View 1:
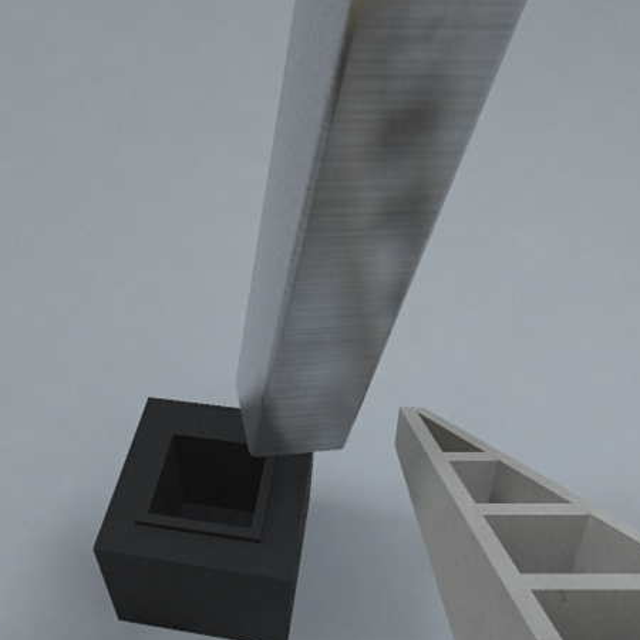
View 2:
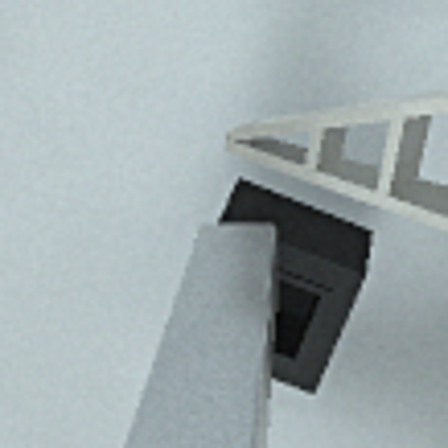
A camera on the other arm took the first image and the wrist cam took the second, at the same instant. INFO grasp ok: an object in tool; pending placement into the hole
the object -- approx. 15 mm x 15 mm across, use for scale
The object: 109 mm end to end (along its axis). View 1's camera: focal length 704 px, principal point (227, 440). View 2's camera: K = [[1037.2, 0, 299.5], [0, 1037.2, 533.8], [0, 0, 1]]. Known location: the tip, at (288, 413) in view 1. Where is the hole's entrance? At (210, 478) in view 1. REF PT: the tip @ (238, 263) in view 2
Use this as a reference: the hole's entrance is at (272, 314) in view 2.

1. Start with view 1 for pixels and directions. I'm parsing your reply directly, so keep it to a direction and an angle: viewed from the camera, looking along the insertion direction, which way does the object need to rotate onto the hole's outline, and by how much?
clockwise 21°
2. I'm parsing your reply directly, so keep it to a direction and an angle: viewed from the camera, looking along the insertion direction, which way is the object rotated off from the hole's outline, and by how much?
counterclockwise 21°
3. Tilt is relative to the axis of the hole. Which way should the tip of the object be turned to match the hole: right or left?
Right
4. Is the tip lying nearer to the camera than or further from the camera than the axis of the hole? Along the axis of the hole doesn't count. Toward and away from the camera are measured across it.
Further
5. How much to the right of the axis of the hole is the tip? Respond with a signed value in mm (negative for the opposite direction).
+13
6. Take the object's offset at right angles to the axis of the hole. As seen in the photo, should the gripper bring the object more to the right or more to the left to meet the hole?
It should bring it more to the left.
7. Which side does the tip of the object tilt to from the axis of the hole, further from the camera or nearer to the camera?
Further
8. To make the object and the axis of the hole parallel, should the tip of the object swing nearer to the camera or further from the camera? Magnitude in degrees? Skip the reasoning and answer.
5 degrees nearer
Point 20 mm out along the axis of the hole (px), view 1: (201, 390)
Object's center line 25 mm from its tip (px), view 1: (320, 296)
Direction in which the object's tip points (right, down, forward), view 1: [-0.09, 0.56, 0.82]
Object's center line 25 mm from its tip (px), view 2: (230, 304)
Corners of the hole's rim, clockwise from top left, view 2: (247, 266), (321, 295), (295, 360), (224, 333)
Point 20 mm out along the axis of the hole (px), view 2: (258, 360)
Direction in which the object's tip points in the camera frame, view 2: [0.00, -0.51, 0.86]
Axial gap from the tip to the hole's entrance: 7 mm
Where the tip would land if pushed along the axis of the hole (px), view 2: (243, 250)
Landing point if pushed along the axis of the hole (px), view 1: (287, 440)
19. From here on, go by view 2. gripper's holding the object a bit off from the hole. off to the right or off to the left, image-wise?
to the left
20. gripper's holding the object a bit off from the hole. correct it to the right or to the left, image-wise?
to the right
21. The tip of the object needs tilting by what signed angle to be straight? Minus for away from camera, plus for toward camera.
+8°
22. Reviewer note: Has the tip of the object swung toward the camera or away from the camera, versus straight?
The tip has swung 8° away from the camera.
